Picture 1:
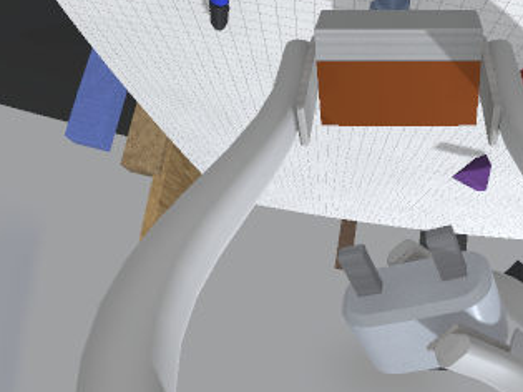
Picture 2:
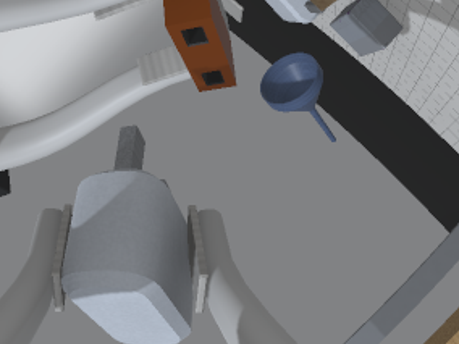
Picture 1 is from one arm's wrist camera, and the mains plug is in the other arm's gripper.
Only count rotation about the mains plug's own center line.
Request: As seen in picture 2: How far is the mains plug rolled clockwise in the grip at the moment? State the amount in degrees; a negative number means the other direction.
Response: -20
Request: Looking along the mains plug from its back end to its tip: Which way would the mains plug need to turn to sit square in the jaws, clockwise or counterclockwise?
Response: clockwise
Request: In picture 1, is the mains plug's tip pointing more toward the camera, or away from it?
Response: toward
